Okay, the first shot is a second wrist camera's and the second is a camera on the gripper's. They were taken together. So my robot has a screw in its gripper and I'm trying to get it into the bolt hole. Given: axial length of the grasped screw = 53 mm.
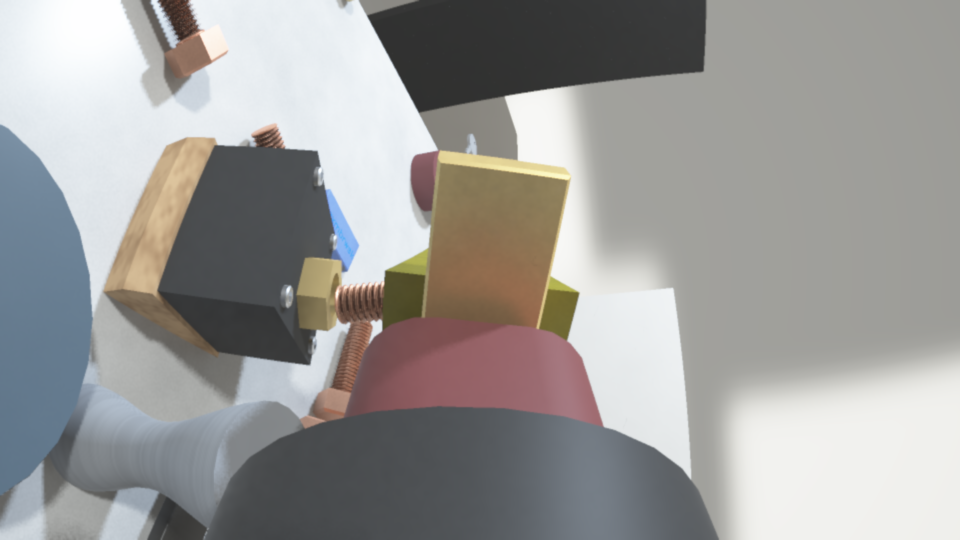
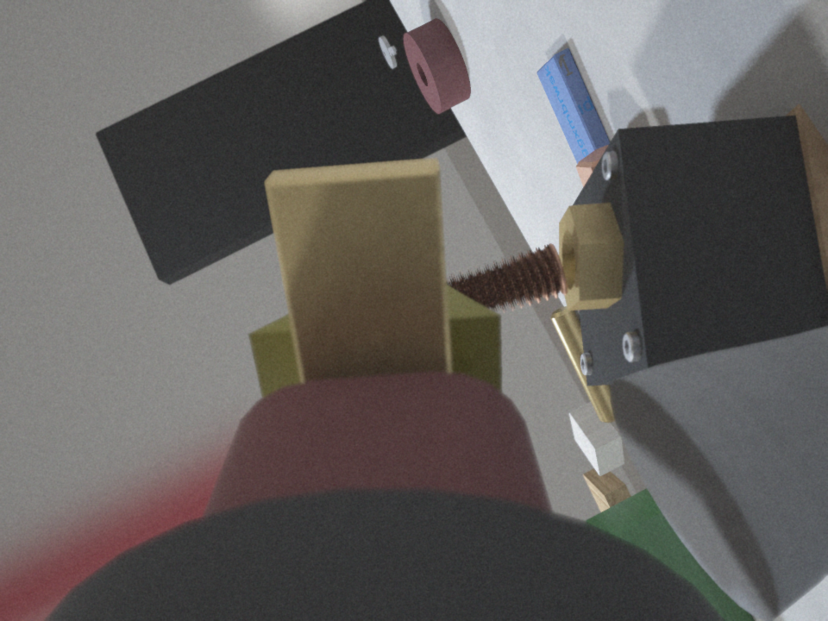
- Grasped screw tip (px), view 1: [340, 305]
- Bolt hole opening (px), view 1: [334, 294]
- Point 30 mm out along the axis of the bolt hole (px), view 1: [431, 305]
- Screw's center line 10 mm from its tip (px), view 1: [372, 302]
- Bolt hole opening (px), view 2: [568, 259]
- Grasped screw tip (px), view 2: [559, 268]
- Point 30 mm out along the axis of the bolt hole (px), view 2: [433, 269]
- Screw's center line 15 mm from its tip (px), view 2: [492, 288]
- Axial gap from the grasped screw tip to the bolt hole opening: 3 mm
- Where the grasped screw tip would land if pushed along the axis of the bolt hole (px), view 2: [573, 267]
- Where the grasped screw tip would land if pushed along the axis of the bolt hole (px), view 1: [330, 303]
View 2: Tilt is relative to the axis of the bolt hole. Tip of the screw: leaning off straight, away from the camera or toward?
Toward
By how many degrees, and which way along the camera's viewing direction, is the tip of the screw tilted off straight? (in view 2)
4° toward the camera
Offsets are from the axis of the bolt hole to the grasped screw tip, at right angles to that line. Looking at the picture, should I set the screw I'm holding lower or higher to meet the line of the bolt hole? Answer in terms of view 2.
higher
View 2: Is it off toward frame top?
No
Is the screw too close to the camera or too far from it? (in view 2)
Too close
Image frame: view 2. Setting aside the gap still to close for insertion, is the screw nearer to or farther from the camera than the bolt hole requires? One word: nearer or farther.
nearer
